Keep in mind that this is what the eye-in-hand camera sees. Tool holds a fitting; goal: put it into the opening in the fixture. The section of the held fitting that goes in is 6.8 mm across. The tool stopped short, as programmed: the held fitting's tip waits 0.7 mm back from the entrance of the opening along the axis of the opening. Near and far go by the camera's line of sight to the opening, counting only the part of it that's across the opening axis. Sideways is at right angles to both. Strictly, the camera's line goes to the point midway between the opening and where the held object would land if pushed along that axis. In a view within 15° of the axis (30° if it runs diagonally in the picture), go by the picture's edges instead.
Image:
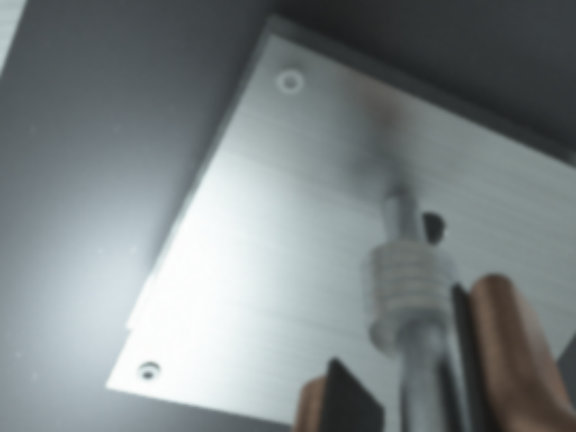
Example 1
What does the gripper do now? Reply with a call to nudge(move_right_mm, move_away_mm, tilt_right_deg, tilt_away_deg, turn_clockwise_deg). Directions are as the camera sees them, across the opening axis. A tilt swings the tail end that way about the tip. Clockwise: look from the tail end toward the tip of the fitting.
nudge(2.5, 7.0, 8, -6, 0)
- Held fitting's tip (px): [400, 209]
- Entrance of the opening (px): [425, 231]
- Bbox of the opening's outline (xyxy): [404, 213, 445, 249]
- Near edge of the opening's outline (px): [418, 215]
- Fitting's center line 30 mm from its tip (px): [425, 358]
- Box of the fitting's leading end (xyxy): [381, 194, 419, 224]
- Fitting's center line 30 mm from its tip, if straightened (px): [448, 329]
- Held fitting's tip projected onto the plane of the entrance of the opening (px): [400, 207]
